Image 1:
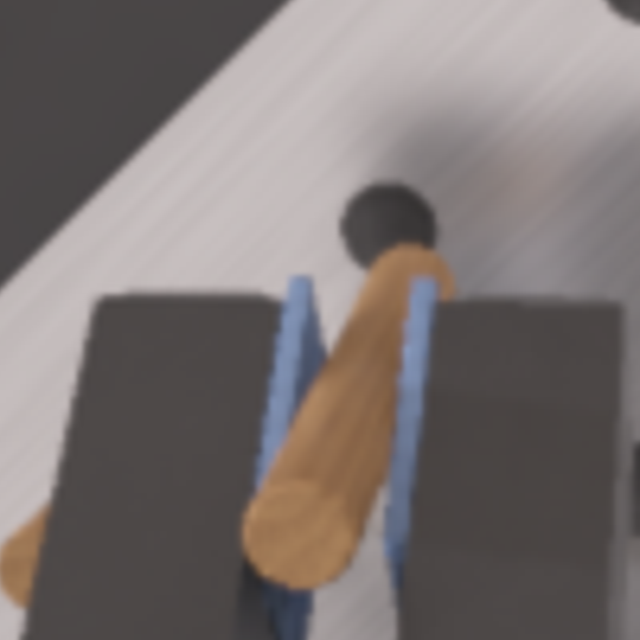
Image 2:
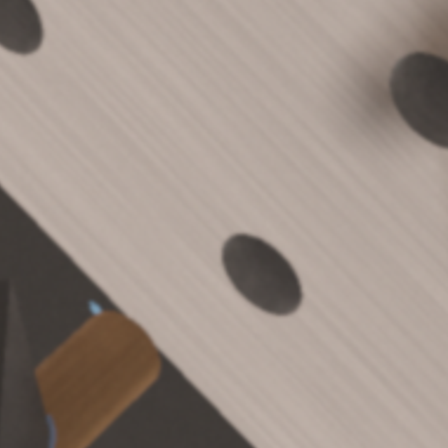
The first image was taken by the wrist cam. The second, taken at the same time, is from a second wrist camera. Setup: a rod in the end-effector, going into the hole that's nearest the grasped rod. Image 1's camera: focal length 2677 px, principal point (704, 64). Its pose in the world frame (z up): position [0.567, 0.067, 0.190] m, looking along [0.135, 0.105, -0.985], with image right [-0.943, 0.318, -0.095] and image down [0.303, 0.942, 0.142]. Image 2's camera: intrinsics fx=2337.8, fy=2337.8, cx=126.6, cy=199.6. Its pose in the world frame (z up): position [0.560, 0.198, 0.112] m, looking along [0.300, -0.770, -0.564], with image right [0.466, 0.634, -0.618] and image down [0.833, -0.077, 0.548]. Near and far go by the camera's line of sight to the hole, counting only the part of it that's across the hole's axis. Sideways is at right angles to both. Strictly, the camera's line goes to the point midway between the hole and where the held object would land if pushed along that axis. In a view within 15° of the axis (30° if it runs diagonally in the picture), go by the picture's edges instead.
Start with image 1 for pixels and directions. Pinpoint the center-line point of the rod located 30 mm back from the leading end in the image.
(329, 473)
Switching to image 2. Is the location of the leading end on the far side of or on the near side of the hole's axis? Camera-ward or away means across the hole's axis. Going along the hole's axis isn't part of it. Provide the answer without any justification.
near side
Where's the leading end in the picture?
(126, 345)
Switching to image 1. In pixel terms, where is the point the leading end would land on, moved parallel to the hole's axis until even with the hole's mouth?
(453, 241)
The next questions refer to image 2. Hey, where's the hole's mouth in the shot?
(261, 274)
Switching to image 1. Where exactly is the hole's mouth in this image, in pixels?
(388, 229)
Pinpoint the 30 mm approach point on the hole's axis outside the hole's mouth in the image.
(268, 345)
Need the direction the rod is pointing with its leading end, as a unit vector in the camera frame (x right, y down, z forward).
[0.03, -0.22, 0.98]
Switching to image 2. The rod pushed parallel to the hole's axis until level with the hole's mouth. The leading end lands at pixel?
(255, 223)
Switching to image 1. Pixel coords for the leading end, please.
(412, 287)
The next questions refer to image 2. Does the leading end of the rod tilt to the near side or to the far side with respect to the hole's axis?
far side
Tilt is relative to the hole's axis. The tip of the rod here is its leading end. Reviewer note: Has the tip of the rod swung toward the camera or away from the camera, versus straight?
The tip has swung 6° away from the camera.
